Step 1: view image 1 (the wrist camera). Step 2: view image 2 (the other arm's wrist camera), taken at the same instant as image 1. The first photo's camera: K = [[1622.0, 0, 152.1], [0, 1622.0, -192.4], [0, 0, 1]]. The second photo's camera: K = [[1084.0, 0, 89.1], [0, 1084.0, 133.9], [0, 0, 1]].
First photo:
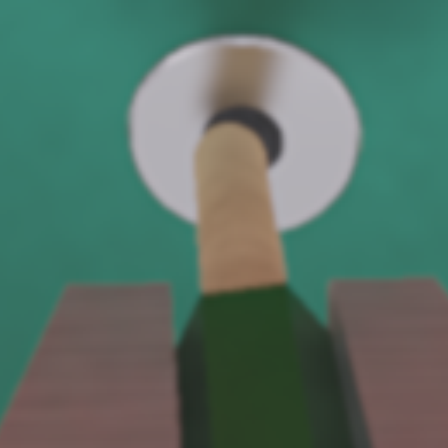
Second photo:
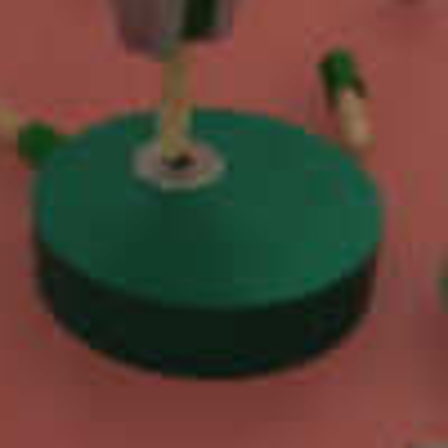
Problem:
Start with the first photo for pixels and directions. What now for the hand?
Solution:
Swing the gripped dowel's back end 6° to the left and 6° away from the viewer, pivoting on its leading end. Move the gripped dowel 1.3 mm to the right and 0.5 mm away from the viewer. Then push it straight in.
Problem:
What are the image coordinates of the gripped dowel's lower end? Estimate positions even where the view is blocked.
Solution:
(227, 143)
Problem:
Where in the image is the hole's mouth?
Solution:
(243, 141)
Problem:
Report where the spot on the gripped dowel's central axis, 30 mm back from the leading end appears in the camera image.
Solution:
(253, 362)
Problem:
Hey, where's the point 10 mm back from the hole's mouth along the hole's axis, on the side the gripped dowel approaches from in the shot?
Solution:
(237, 211)
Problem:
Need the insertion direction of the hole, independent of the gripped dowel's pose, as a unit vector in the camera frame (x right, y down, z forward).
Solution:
[0.10, -0.37, 0.92]
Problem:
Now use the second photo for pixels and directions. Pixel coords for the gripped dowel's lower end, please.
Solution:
(172, 157)
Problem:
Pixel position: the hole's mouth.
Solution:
(177, 160)
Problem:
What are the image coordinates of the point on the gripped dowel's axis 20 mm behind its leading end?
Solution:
(175, 73)
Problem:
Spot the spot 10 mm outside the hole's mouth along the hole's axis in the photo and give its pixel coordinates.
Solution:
(179, 122)
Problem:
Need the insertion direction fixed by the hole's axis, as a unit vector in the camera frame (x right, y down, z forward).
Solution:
[0.01, 0.86, 0.52]
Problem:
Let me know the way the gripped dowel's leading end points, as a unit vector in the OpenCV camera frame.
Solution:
[-0.01, 0.92, 0.39]
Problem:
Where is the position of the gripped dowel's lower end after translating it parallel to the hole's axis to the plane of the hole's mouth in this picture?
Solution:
(171, 162)
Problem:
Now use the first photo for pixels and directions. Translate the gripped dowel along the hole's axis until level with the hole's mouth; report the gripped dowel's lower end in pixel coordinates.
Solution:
(227, 134)
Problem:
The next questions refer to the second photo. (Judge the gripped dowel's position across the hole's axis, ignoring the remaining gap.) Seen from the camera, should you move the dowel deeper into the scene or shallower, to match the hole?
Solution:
Deeper
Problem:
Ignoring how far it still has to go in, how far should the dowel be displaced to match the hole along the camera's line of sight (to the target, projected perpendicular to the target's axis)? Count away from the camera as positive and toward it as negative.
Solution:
+0.7 mm
